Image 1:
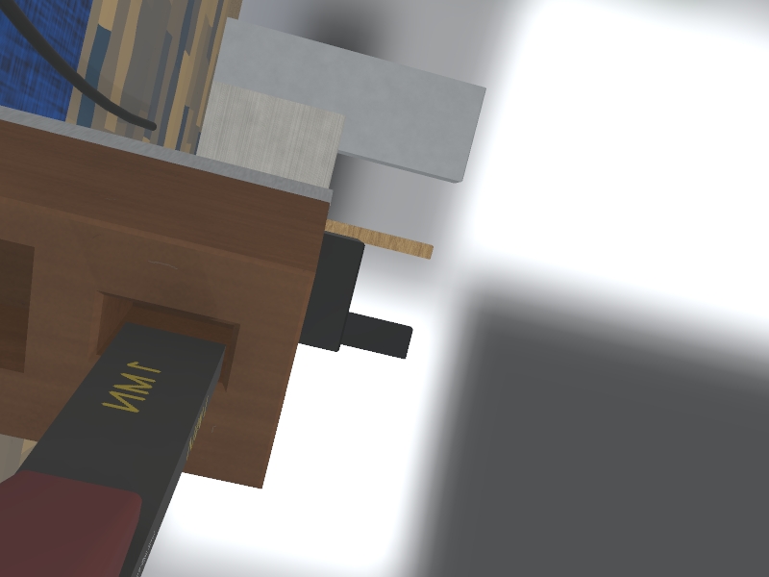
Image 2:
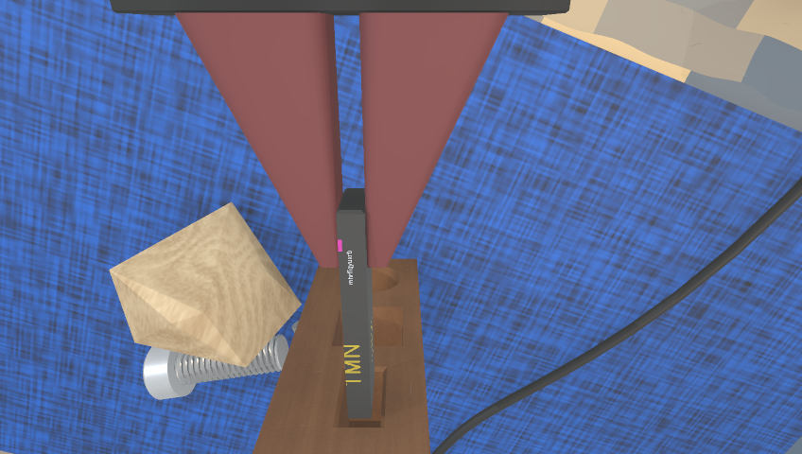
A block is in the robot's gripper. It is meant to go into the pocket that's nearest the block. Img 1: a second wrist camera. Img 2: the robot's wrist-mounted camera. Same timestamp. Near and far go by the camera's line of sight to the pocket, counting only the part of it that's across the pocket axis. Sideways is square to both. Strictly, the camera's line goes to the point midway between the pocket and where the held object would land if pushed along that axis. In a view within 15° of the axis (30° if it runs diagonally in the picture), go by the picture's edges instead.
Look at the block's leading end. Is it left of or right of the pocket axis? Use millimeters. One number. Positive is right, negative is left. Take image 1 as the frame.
2.4
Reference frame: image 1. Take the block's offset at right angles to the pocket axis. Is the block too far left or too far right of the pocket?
right
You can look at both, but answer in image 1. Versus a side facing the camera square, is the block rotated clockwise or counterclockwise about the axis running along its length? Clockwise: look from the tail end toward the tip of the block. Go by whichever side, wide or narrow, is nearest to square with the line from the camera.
Counterclockwise
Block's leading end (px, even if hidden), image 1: (174, 347)
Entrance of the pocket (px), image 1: (162, 342)
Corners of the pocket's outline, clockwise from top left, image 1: (101, 297), (233, 328), (220, 386), (93, 357)
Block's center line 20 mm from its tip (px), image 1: (143, 404)
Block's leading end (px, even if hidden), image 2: (362, 397)
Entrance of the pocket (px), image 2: (362, 394)
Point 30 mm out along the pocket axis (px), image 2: (358, 316)
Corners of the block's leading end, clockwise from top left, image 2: (356, 378), (372, 378), (368, 418), (351, 418)
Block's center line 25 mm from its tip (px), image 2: (359, 332)
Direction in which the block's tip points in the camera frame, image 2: [0.00, 0.92, 0.39]
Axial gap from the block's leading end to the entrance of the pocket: 1.1 mm
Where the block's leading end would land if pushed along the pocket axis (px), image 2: (362, 400)
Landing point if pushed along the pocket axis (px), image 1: (176, 344)
